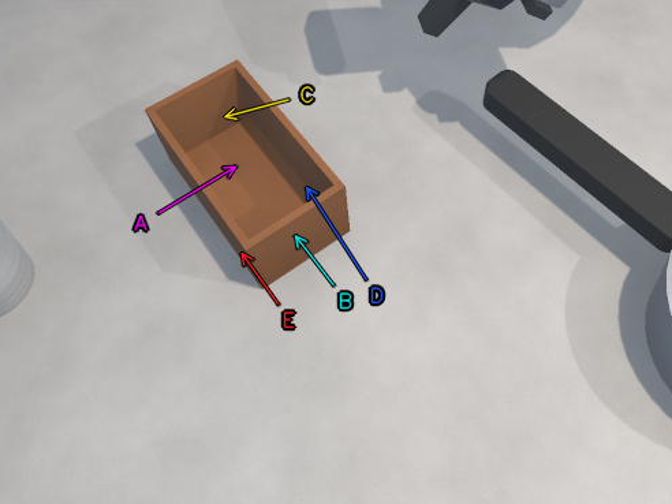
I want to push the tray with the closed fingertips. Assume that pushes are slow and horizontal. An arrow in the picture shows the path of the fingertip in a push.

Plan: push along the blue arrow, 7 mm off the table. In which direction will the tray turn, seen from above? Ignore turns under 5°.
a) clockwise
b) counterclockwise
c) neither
b

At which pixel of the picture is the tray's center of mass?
(251, 175)

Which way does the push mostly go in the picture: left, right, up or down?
up

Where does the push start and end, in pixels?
From (366, 279) to (307, 187)
